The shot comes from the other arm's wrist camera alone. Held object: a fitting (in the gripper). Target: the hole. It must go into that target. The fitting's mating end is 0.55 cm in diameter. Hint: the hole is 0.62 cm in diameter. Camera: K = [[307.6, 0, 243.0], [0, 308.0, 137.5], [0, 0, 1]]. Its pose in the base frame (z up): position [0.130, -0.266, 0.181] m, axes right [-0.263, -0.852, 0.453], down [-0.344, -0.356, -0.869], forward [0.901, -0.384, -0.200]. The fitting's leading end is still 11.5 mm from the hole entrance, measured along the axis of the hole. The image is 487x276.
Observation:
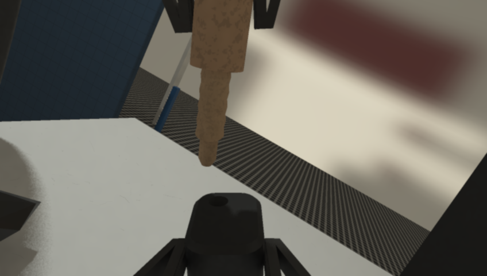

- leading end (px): (206,164)
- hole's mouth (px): (218,201)
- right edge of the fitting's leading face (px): (211,164)
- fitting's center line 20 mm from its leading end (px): (213,101)
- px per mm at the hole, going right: 3.2
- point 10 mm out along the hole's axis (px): (217,172)
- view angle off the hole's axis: 58.7°
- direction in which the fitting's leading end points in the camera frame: [-0.14, 0.93, 0.35]
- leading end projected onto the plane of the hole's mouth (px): (207,197)
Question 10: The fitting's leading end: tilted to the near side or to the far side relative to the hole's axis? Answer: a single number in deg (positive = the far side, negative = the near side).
1.5
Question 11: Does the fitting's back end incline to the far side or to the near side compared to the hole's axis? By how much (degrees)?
1.5° to the near side
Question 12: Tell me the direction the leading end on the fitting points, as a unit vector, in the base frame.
[0.03, -0.35, -0.94]
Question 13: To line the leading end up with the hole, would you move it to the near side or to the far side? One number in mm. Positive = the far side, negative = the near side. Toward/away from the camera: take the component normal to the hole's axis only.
-2.8
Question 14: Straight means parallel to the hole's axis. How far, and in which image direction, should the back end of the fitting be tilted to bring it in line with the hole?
7.8° to the left
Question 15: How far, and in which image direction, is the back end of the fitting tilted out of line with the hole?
7.8° to the right
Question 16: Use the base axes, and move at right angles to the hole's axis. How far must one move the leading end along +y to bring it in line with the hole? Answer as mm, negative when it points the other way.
-2.5
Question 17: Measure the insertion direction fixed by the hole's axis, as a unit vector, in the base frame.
[-0.02, -0.47, -0.88]
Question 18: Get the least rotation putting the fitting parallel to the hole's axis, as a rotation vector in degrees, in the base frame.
[-8, 2, -1]
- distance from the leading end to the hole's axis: 4.3 mm
